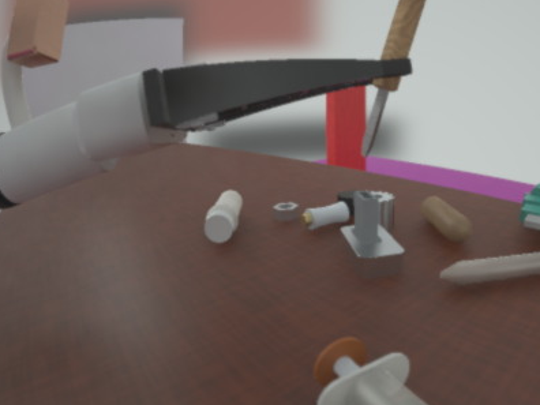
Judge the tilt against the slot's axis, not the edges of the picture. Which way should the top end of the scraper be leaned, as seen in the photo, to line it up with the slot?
Left
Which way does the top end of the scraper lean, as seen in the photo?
Right
